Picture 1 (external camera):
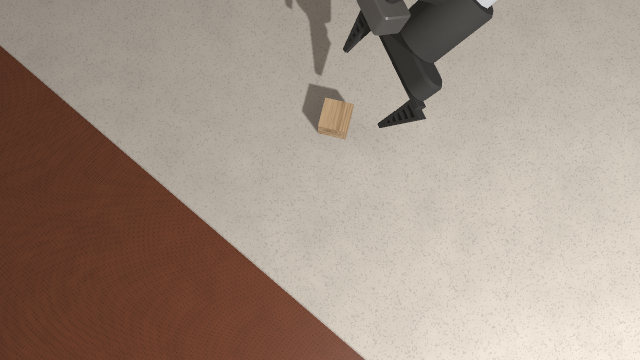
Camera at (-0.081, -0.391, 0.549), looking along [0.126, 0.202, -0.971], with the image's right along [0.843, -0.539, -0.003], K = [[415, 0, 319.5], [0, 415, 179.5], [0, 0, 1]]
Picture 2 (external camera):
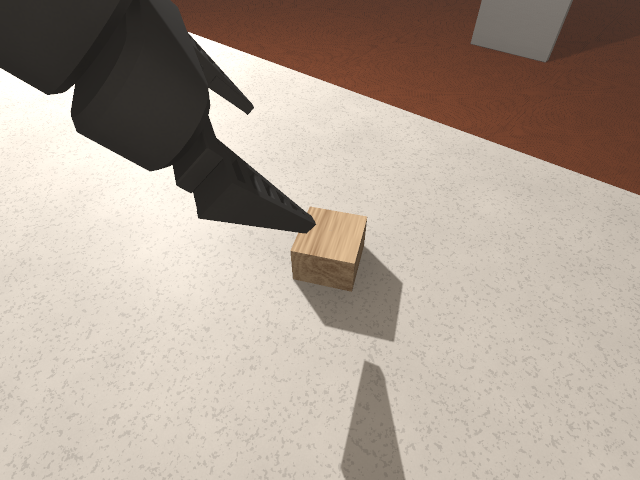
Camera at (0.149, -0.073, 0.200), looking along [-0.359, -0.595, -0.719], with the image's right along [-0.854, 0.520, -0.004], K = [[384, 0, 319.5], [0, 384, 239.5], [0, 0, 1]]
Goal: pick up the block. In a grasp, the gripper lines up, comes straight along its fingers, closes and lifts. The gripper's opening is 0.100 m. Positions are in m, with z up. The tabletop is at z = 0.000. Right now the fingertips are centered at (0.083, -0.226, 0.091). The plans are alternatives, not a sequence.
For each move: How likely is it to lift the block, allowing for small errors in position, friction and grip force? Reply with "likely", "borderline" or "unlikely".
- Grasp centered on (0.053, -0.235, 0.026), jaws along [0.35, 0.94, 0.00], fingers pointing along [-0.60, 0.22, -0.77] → unlikely
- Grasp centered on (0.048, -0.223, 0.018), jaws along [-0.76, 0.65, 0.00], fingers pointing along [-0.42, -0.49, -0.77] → likely
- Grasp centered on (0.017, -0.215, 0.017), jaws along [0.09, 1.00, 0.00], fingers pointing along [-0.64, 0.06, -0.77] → unlikely
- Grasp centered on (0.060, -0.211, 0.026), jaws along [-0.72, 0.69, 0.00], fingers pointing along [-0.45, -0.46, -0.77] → likely
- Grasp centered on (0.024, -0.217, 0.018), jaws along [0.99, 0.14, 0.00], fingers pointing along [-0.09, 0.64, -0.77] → unlikely
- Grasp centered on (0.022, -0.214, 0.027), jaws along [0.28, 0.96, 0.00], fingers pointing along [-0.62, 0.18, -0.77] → unlikely
